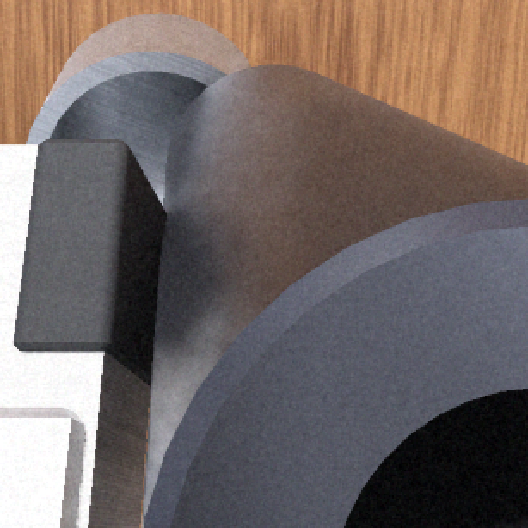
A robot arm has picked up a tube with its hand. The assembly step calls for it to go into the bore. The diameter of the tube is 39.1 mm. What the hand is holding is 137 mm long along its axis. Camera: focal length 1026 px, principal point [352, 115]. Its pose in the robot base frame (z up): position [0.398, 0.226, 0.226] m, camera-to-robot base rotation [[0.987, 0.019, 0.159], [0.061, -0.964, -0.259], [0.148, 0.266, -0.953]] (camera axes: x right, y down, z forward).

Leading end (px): [274, 171]
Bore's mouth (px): [153, 174]
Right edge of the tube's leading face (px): [378, 163]
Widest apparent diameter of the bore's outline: 215 px
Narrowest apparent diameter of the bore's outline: 200 px
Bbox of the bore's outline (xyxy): [43, 71, 259, 272]
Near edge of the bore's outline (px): [145, 71]
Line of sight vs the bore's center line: 19°
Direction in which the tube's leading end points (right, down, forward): [-0.17, -0.10, 0.98]
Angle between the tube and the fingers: 62°
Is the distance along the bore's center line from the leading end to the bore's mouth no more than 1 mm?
No
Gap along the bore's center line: 7.4 mm
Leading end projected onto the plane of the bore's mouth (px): [271, 158]
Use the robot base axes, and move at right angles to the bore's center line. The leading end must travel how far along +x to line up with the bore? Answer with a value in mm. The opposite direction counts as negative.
-22.0
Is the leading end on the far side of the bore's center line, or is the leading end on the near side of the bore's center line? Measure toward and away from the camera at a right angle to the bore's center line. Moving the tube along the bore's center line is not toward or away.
Near side
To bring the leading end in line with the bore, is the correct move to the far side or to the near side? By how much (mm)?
Far side, 1.6 mm
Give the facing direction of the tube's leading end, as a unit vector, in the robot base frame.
[-0.01, -0.17, -0.99]
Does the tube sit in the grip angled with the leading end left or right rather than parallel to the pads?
Left
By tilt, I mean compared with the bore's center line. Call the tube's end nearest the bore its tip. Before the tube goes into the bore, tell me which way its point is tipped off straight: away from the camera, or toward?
Away
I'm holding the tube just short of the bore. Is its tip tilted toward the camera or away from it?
Away from the camera.
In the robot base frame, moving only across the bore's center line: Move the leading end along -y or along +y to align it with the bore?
-y
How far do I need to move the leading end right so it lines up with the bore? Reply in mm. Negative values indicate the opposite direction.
-22.2
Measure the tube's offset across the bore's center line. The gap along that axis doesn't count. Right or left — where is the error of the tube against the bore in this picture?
Right
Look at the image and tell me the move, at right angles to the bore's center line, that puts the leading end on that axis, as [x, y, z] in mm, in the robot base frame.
[-22.0, -3.3, 0.0]
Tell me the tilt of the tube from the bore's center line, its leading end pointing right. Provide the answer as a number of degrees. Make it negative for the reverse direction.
-1
